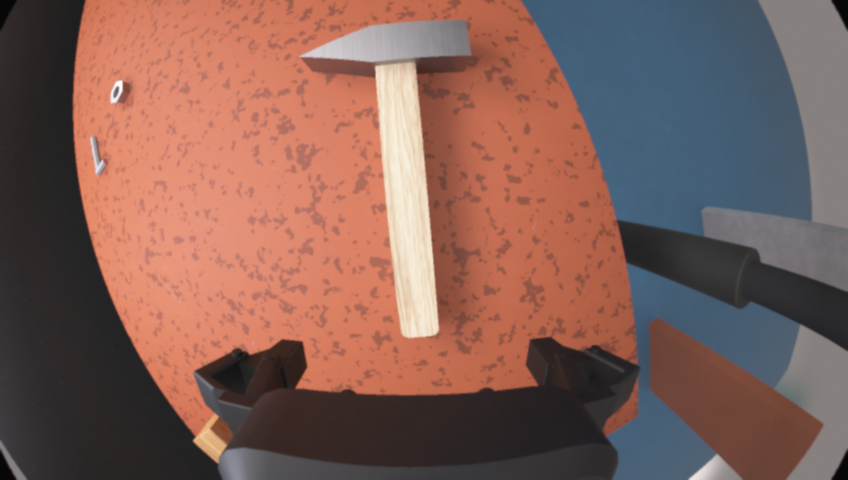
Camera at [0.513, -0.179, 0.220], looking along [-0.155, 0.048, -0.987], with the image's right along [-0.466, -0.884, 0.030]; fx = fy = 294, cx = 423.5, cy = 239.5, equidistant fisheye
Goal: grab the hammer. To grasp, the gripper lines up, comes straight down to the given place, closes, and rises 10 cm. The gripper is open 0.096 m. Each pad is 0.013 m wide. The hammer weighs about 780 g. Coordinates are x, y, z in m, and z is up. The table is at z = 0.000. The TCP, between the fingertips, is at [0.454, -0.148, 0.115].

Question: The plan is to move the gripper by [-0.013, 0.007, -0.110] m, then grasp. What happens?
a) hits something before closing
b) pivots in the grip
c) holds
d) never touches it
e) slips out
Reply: b

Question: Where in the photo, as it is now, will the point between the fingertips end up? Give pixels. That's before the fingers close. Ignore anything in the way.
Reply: [416, 299]

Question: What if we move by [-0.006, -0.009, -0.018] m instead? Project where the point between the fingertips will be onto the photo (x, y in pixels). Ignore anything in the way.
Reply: [438, 341]

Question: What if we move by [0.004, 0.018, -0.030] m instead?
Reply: [380, 336]
